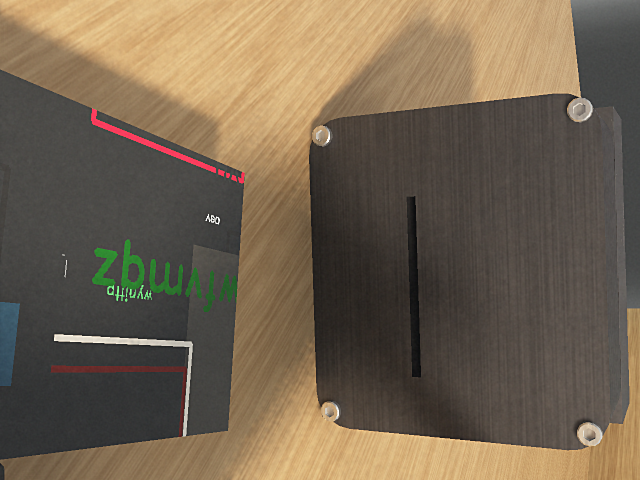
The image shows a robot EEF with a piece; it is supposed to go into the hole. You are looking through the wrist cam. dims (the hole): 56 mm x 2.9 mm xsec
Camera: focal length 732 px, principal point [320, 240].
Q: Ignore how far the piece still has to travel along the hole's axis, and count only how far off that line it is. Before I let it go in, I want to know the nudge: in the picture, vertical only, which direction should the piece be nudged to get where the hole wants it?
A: Down
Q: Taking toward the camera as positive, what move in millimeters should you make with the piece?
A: 8 mm
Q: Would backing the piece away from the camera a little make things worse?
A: Yes
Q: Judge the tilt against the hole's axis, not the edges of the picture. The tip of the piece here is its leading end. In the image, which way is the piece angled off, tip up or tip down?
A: Tip down
